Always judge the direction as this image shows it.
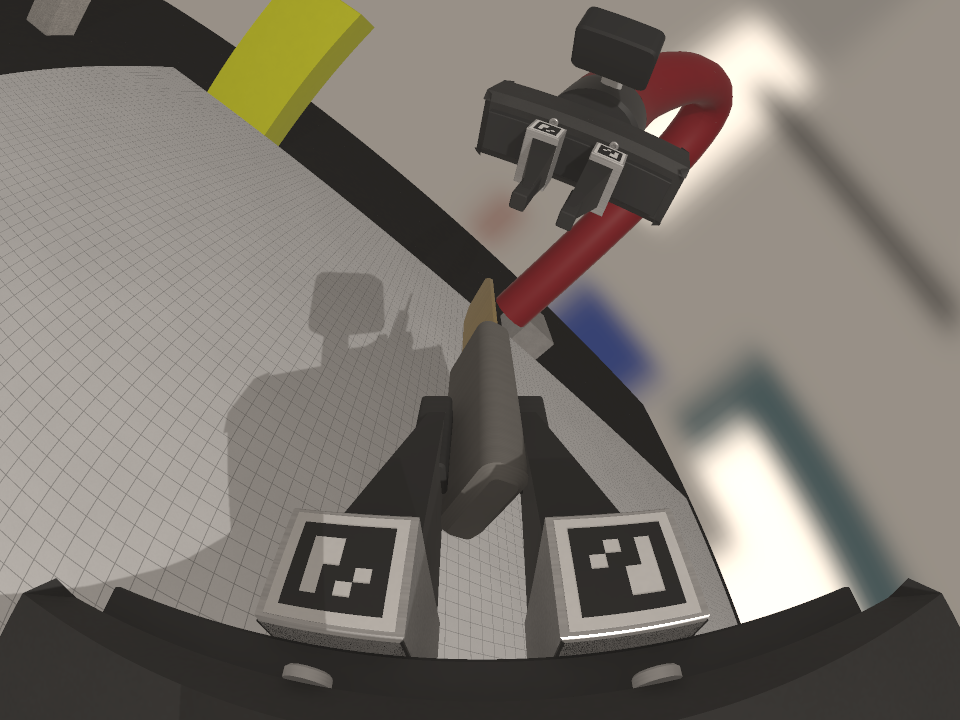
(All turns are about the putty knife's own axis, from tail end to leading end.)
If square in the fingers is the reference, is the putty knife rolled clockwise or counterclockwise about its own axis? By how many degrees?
clockwise, 29 degrees

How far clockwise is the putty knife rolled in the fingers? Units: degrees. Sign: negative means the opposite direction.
+29
